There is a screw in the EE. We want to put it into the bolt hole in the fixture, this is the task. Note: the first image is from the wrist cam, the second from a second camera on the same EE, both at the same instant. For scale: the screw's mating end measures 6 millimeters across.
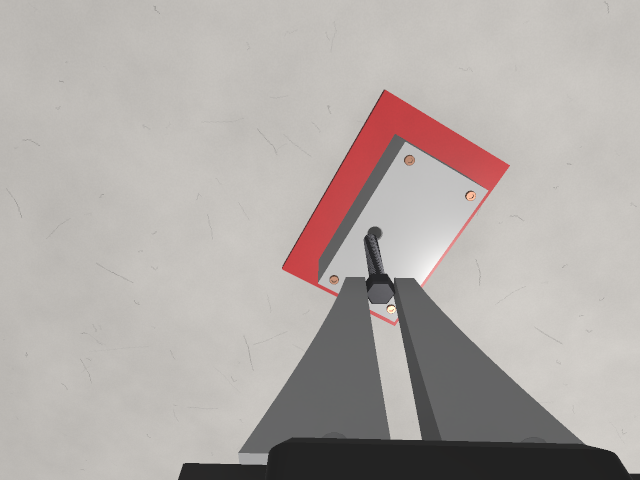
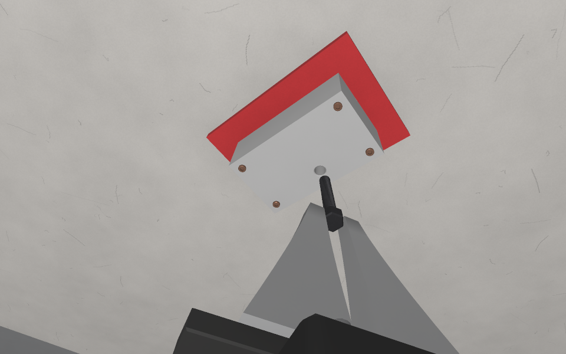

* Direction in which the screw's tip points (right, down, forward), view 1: [0.02, -0.47, 0.88]
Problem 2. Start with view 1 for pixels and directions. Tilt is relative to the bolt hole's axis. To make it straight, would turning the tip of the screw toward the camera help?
No
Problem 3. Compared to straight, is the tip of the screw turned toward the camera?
Yes
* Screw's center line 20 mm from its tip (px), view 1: (374, 264)
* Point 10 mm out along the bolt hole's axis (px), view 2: (320, 181)
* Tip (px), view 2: (324, 180)
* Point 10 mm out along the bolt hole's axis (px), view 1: (377, 241)
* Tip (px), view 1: (370, 239)
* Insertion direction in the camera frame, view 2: [0.08, -0.57, 0.82]
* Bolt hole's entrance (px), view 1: (374, 233)
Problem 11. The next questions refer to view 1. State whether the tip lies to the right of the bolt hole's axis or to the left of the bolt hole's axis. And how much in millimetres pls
2.5 mm left
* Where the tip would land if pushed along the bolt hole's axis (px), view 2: (324, 172)
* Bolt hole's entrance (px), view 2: (320, 171)
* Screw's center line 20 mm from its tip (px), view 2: (328, 199)
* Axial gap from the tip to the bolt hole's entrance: 7.2 mm
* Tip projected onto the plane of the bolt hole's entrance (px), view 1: (368, 233)
